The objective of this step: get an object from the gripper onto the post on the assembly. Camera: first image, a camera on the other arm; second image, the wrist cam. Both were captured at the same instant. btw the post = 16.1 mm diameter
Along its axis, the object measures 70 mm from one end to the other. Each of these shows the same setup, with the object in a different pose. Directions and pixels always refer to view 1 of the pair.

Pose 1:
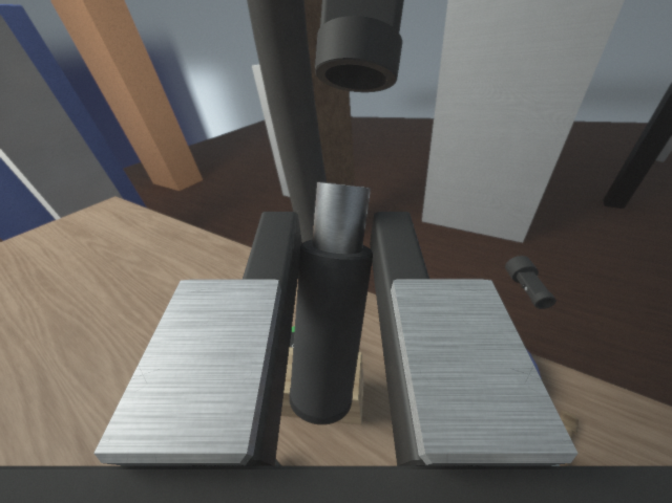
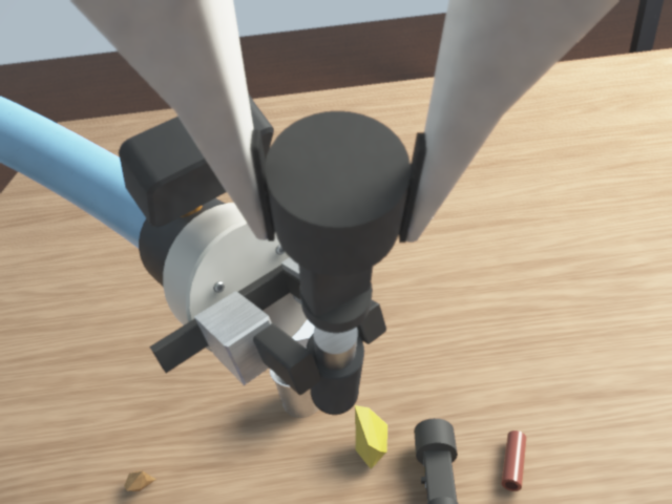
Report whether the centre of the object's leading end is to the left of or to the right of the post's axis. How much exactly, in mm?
0.0 mm
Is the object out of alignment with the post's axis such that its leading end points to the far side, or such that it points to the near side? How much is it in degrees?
0.0°
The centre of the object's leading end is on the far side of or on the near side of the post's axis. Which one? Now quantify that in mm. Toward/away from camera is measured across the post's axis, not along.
0.0 mm
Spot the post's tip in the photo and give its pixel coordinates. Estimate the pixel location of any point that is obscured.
(343, 185)
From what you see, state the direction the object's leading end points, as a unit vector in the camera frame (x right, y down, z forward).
[-0.10, 0.96, 0.26]

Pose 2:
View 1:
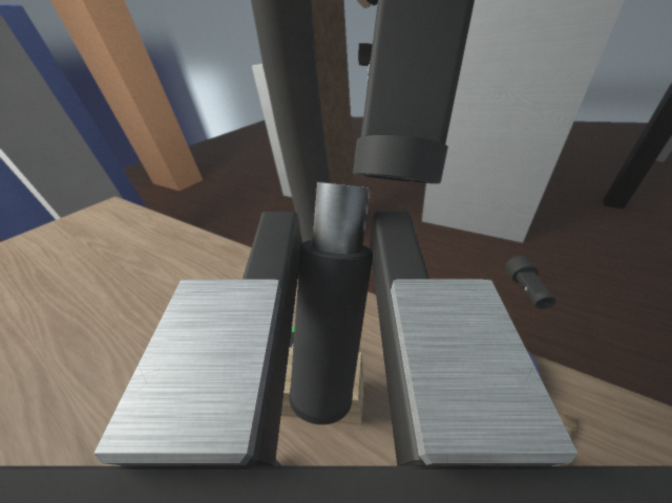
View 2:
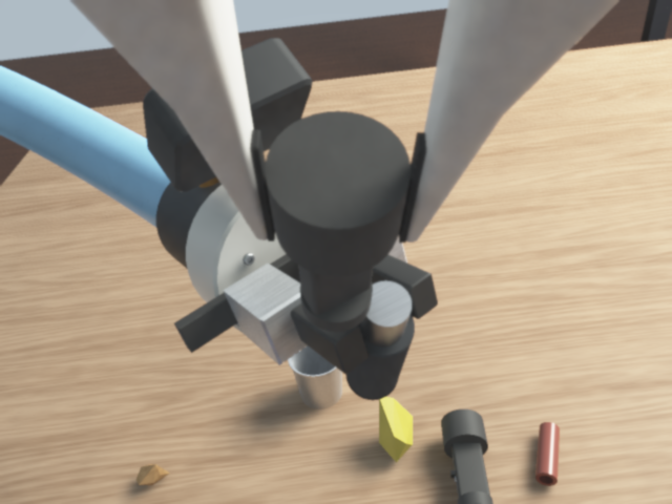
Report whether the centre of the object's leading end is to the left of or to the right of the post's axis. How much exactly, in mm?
Right, 14.0 mm
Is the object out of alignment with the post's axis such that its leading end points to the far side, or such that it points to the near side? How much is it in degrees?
Near side, 0.3°
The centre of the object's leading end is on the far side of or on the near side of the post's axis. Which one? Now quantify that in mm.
Near side, 8.9 mm
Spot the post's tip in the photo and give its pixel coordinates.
(343, 185)
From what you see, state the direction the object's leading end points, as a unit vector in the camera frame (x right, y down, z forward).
[-0.11, 0.96, 0.25]

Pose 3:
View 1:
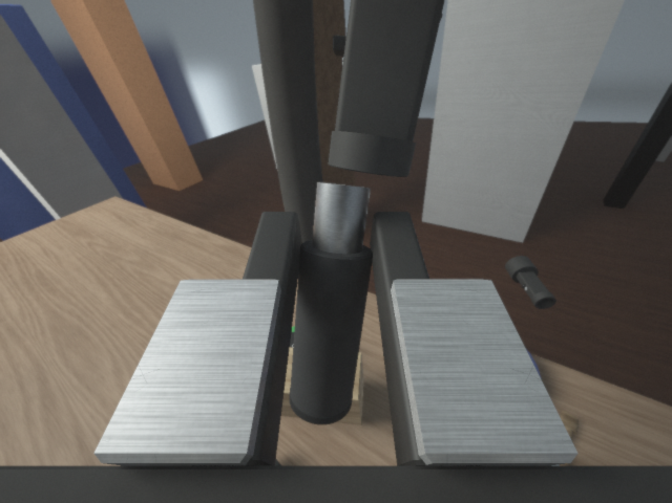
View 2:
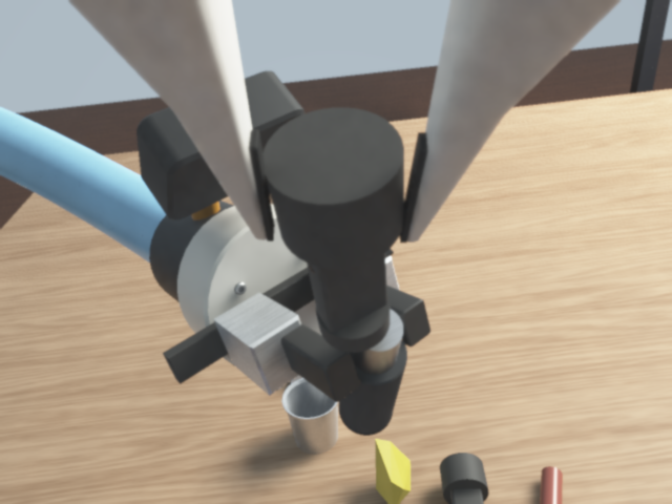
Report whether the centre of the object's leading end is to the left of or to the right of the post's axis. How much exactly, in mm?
Right, 6.4 mm
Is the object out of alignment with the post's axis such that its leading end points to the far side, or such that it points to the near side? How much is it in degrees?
Far side, 6.9°
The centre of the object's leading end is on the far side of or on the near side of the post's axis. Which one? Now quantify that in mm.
Near side, 4.5 mm
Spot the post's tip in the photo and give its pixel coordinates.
(343, 185)
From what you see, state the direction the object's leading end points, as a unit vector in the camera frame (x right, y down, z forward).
[-0.13, 0.92, 0.37]

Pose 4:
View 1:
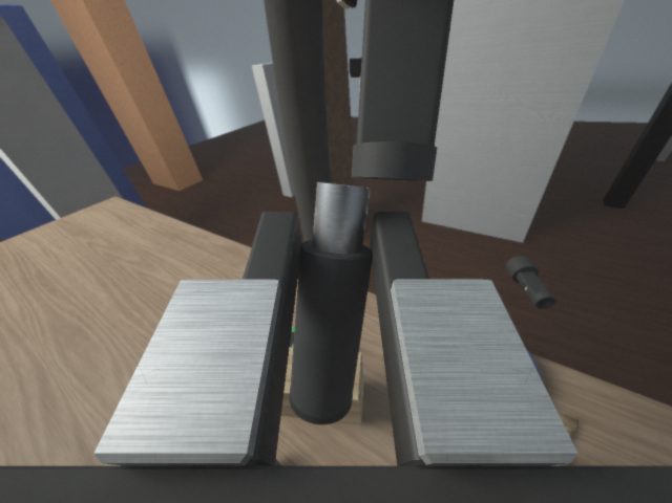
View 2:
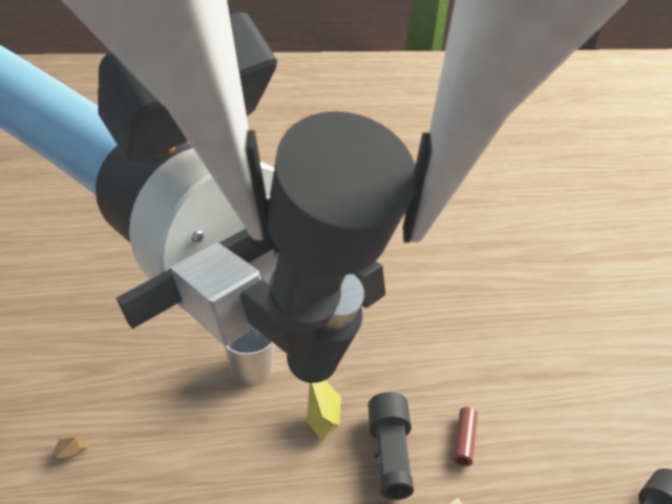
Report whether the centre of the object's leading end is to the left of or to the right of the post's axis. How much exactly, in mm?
Right, 13.3 mm
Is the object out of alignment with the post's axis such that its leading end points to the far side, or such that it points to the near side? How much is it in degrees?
Far side, 0.9°
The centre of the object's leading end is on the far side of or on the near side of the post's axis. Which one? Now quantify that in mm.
Near side, 3.0 mm
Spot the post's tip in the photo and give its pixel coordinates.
(343, 185)
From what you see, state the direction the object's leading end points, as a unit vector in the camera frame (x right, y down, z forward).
[-0.04, 0.96, 0.27]

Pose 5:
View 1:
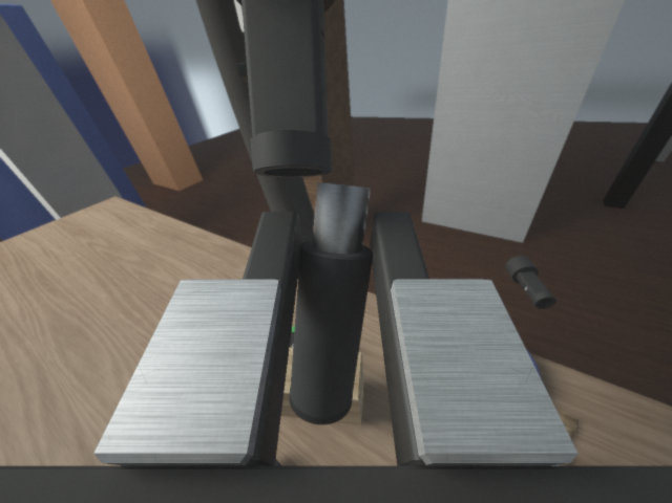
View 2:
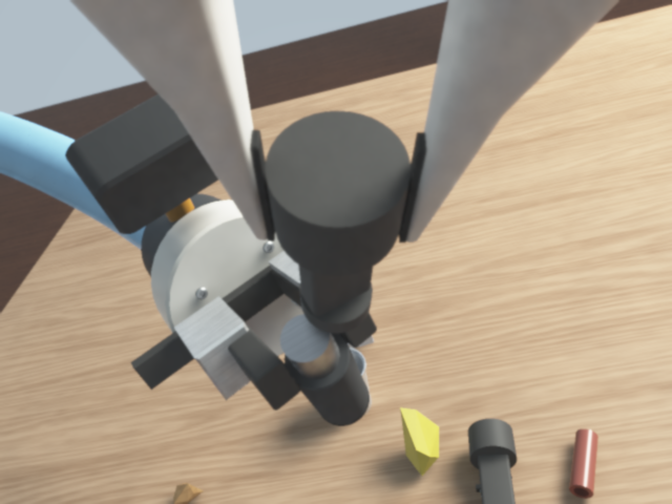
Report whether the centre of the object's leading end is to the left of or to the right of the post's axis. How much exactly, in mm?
Left, 15.1 mm
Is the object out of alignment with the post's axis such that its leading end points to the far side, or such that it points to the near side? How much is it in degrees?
Near side, 6.3°
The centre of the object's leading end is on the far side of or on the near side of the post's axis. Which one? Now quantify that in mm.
Near side, 1.2 mm
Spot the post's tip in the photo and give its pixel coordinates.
(343, 185)
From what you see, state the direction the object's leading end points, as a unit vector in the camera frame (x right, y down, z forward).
[0.03, 0.99, 0.16]

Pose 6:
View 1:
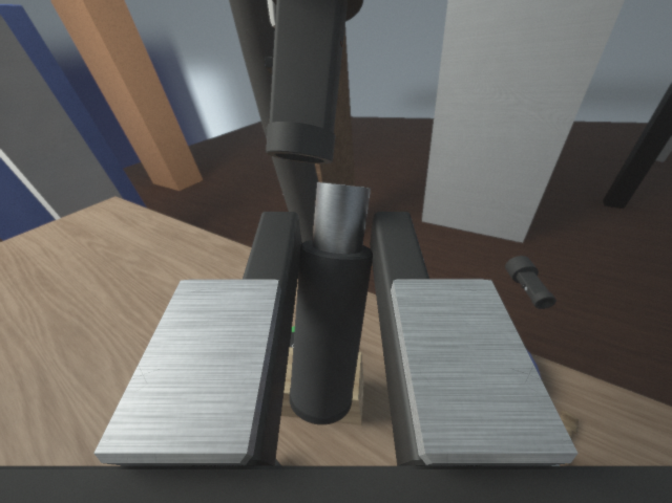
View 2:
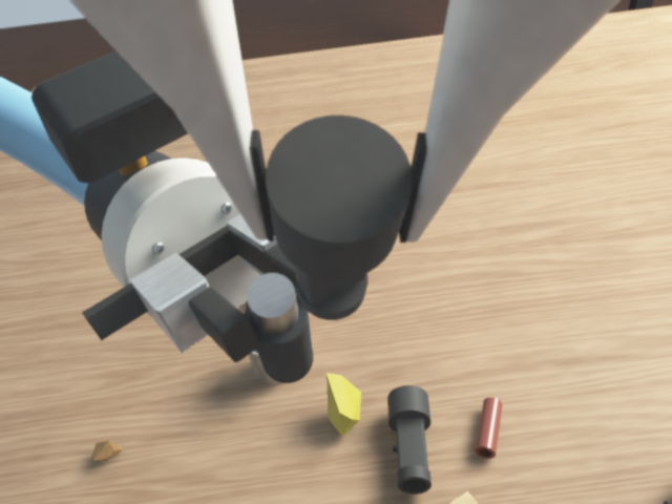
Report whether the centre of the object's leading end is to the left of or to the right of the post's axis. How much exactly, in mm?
Left, 14.7 mm
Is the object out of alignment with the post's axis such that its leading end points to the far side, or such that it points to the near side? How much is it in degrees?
Near side, 3.1°
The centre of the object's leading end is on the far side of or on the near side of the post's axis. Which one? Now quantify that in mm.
Far side, 13.8 mm
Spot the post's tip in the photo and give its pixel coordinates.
(343, 185)
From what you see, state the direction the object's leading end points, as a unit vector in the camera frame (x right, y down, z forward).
[-0.12, 0.97, 0.20]
